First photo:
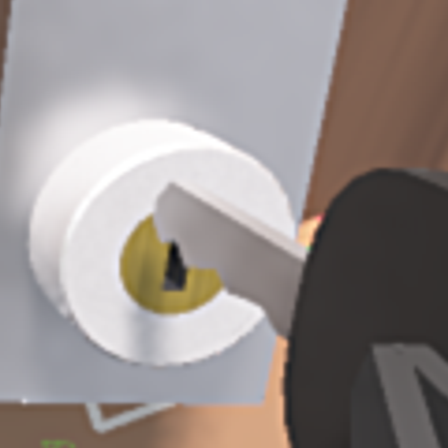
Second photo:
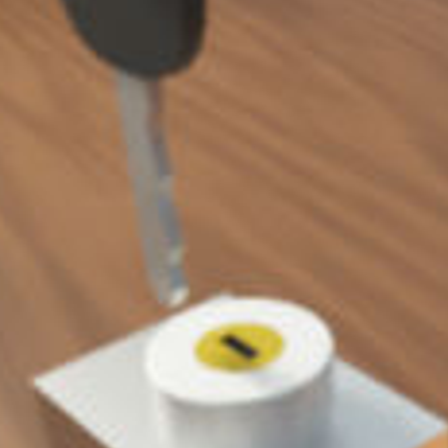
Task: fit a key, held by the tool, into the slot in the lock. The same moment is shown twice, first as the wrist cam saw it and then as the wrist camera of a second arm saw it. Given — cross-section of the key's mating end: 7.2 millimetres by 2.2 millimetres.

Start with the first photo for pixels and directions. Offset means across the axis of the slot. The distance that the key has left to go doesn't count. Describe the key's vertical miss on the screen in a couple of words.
Too far up

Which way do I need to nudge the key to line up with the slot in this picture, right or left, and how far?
Right, 5.1 mm
